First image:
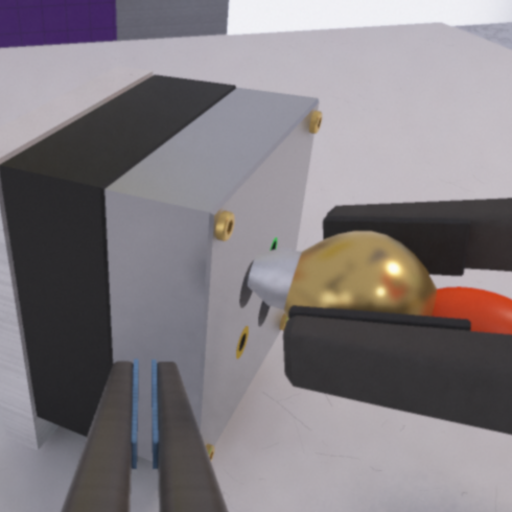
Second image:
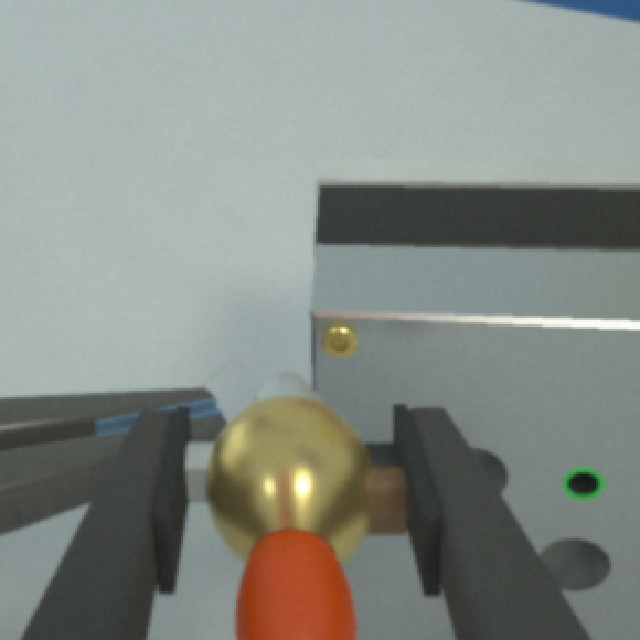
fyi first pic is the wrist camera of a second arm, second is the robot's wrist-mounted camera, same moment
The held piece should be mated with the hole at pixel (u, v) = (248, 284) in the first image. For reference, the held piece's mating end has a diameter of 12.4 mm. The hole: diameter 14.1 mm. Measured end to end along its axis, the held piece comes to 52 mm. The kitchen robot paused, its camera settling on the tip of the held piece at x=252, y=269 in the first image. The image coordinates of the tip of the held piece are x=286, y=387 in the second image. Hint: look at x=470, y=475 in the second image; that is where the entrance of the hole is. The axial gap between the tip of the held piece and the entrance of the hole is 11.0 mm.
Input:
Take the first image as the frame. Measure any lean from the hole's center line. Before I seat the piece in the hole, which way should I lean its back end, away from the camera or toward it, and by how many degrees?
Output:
Toward the camera, by 8 degrees.

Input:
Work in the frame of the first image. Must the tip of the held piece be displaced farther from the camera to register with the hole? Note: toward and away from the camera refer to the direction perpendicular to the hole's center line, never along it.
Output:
Yes

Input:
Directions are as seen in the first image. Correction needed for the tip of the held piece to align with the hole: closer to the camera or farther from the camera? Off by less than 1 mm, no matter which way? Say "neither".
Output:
Farther

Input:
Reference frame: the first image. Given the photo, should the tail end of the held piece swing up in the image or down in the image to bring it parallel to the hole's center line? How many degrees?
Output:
1 degree up

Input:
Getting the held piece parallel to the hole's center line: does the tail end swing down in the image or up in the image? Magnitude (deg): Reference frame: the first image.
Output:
1 degree up
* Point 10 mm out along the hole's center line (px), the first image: x=283, y=293
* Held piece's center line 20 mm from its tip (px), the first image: x=350, y=297
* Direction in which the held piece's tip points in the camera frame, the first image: [-0.92, -0.29, 0.28]
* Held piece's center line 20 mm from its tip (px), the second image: x=290, y=477
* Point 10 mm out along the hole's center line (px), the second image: x=477, y=515
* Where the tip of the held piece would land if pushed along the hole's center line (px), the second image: x=291, y=350
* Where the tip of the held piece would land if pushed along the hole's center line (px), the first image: x=203, y=257

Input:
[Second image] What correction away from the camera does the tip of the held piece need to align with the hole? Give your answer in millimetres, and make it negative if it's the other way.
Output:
29
